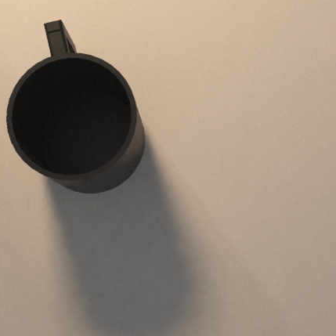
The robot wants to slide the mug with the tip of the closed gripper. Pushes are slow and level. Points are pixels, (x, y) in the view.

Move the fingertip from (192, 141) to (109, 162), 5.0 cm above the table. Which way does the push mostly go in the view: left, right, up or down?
left

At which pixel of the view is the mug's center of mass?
(82, 122)

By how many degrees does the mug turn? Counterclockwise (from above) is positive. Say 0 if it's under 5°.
-36
